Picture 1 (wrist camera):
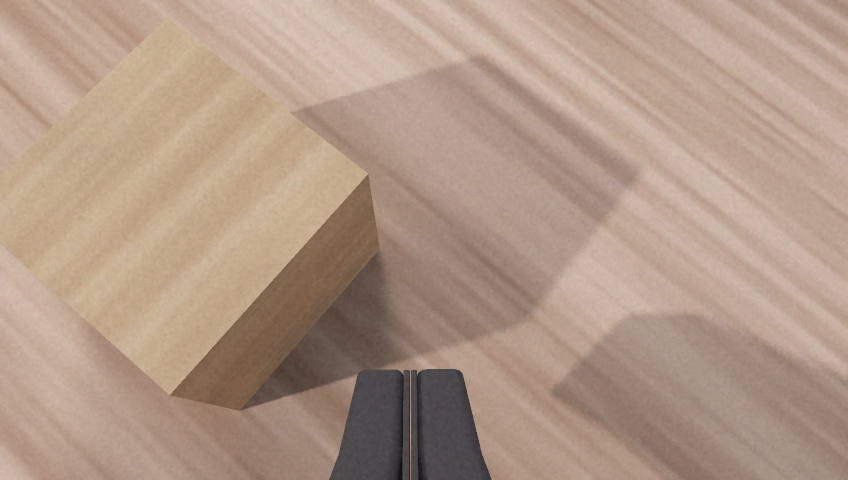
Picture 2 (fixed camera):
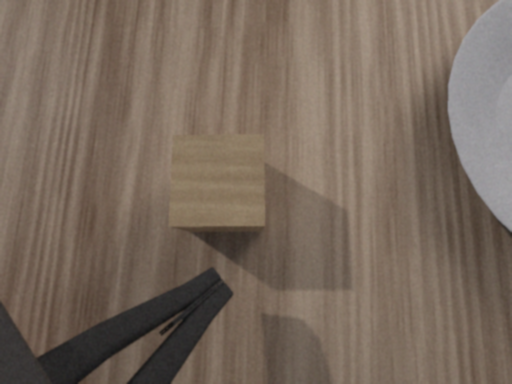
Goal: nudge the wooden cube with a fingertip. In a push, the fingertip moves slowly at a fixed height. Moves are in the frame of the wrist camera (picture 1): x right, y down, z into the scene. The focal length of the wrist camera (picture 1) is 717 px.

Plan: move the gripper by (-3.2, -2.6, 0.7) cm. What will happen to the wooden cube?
It slides along with almost no turn.

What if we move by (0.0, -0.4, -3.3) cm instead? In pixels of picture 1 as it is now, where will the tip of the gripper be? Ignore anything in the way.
(405, 436)

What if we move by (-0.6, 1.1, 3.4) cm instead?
(387, 422)

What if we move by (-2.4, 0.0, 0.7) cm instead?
(289, 403)

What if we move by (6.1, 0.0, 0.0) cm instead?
(728, 411)
